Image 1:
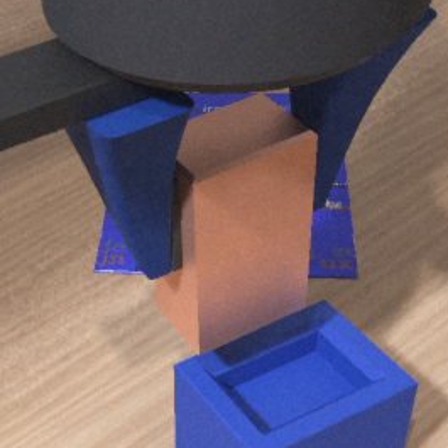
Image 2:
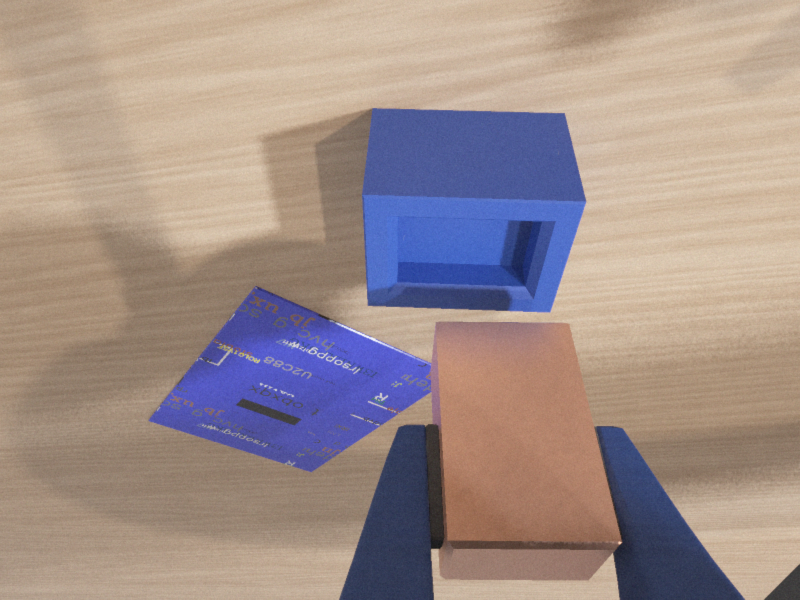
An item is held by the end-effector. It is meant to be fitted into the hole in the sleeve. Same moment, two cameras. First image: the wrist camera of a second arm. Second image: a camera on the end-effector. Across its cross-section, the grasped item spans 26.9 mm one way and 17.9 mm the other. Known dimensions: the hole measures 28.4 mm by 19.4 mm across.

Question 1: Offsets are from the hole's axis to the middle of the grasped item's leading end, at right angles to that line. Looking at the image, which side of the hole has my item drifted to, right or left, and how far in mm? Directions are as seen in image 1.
Left, 14.6 mm
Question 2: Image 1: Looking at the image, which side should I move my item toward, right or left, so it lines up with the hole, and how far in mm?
Right, 14.6 mm
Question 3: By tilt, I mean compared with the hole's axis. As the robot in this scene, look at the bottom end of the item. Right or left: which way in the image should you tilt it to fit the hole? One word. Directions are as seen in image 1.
left
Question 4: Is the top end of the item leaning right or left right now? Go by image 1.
Left
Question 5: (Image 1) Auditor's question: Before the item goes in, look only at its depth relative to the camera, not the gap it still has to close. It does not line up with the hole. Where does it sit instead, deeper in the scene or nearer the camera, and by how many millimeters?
Deeper in the scene, 6.9 mm
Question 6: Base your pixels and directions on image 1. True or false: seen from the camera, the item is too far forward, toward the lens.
False
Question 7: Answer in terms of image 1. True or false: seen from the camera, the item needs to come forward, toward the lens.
True
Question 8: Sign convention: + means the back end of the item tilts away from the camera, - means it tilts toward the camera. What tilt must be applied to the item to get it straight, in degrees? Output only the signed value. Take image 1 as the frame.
+2.1
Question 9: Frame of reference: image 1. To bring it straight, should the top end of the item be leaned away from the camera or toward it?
Lean it 2.1 degrees away from the camera.
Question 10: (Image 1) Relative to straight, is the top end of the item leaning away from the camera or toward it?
It leans 2.1 degrees toward the camera.
